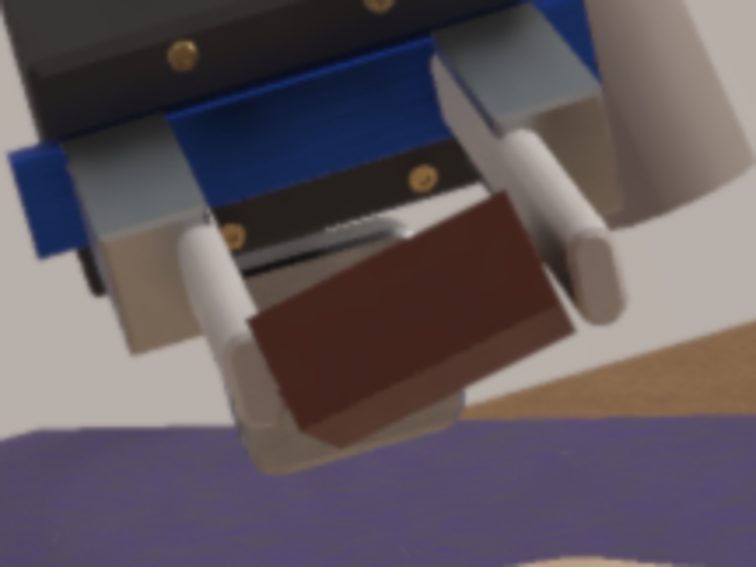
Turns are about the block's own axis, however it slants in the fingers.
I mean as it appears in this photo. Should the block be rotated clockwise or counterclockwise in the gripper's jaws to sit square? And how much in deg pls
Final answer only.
clockwise, 9 degrees
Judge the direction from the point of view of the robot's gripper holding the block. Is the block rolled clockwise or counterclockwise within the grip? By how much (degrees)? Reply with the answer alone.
clockwise, 9 degrees
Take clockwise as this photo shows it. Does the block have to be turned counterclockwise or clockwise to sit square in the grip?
clockwise
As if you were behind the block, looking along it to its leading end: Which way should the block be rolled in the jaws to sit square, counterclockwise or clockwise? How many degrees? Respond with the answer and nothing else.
counterclockwise, 9 degrees
